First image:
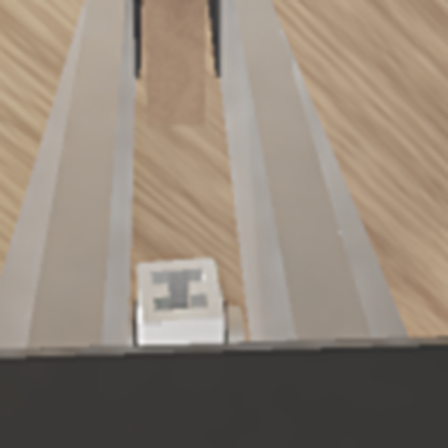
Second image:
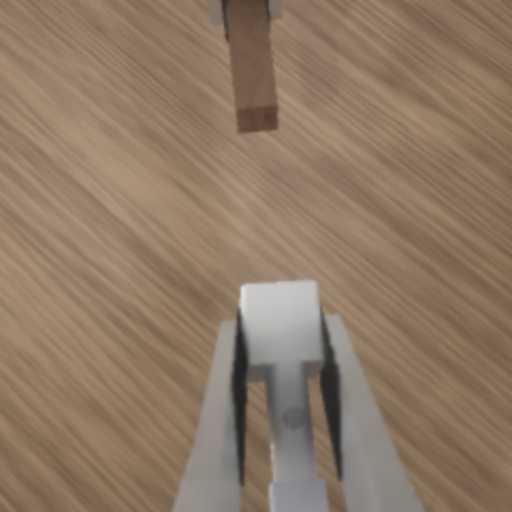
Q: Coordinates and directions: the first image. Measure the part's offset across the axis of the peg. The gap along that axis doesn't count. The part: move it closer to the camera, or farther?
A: Closer

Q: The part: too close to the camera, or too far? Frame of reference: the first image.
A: Too far
